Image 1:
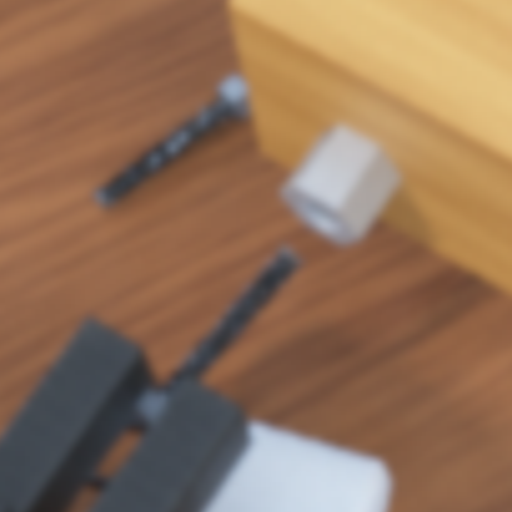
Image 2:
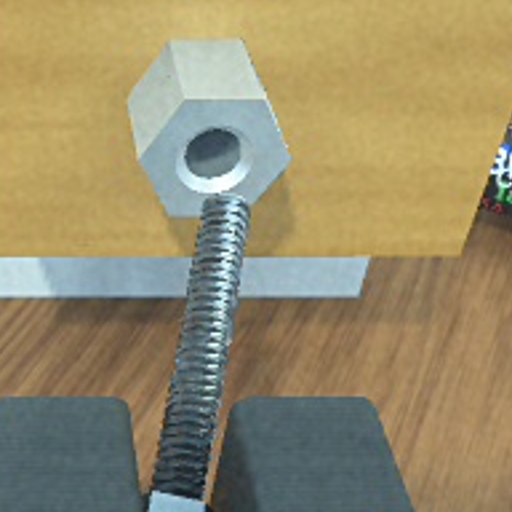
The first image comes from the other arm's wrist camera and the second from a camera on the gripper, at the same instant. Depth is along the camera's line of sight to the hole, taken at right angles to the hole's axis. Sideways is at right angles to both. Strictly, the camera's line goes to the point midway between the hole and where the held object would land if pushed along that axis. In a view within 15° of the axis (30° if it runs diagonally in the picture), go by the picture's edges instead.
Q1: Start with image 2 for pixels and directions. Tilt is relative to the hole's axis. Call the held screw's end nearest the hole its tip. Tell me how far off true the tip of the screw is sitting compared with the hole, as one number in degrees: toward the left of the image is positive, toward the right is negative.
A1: -21°
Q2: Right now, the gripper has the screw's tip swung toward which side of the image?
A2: Right
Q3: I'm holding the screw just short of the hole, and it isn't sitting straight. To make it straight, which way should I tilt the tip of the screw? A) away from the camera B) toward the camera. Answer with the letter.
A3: A
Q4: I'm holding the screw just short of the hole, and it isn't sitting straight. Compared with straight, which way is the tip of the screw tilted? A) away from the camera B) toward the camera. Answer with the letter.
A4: B
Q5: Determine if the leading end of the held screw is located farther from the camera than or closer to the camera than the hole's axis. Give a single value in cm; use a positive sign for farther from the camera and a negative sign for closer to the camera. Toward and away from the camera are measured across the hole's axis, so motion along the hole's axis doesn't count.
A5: 0.0
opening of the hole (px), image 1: (319, 216)
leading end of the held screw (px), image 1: (293, 255)
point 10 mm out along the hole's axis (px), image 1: (287, 262)
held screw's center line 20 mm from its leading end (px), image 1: (216, 342)
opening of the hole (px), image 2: (214, 159)
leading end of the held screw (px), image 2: (227, 206)
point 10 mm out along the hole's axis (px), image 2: (230, 213)
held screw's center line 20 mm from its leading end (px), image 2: (196, 381)
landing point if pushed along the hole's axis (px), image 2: (214, 162)
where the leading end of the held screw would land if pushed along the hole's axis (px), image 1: (320, 217)
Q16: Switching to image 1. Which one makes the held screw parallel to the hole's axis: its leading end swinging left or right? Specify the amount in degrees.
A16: 6 deg left
